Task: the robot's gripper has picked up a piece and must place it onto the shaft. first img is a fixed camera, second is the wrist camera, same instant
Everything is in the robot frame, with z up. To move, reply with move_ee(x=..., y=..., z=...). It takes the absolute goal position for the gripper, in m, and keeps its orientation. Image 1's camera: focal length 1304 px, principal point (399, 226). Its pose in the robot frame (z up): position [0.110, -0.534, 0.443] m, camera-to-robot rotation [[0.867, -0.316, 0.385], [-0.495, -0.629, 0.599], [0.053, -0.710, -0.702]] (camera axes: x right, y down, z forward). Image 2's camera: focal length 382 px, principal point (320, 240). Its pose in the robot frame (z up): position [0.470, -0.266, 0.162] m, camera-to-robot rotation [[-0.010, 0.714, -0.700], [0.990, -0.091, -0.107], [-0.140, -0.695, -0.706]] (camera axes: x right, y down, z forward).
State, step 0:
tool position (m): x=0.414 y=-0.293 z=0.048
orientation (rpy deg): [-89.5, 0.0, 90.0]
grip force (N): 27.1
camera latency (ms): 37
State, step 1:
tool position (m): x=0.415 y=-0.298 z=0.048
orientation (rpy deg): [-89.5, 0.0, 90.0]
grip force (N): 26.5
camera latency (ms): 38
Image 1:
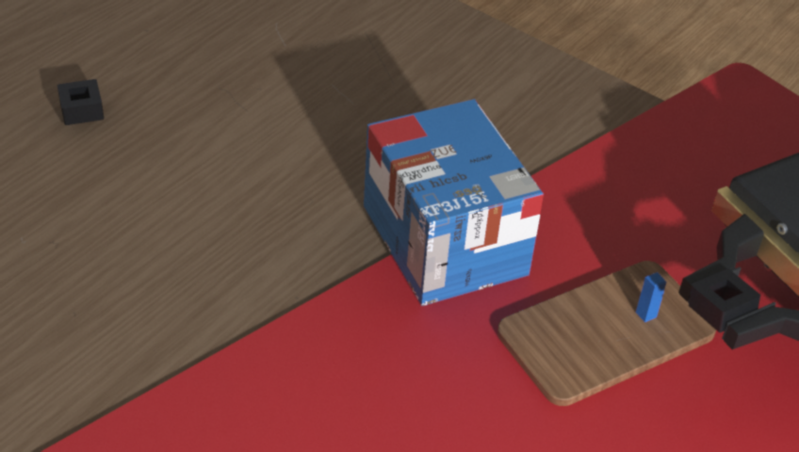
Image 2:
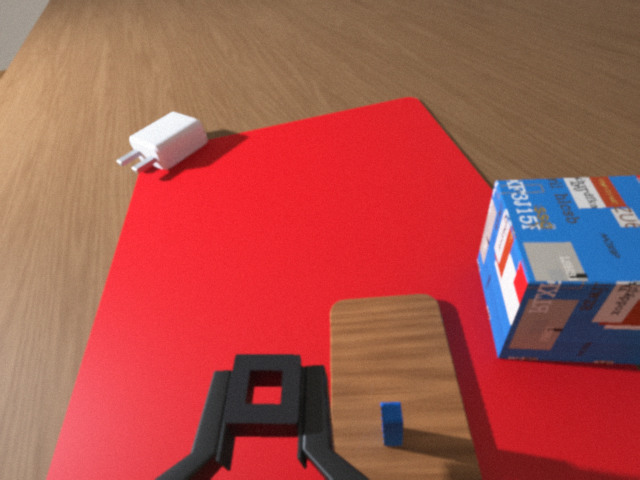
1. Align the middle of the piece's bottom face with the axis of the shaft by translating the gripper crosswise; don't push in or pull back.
move_ee(x=0.414, y=-0.260, z=0.048)

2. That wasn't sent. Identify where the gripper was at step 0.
x=0.414 y=-0.293 z=0.048

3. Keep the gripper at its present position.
move_ee(x=0.415, y=-0.298, z=0.048)
